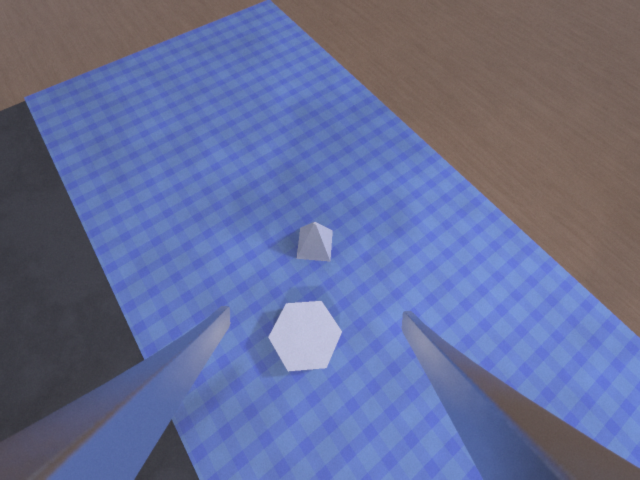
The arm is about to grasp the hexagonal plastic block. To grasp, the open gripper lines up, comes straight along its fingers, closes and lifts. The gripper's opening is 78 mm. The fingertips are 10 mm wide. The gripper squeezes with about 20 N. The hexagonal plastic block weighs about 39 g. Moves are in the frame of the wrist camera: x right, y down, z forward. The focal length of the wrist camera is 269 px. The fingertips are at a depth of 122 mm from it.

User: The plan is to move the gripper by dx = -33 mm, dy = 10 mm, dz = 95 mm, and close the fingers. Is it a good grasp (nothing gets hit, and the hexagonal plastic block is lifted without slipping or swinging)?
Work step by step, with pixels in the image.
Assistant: Open fingertips: [228, 295] and [325, 298]
Their height above the table: 11 mm
Way in: a finger hits the hexagonal plastic block at [328, 311].
Answer: No.
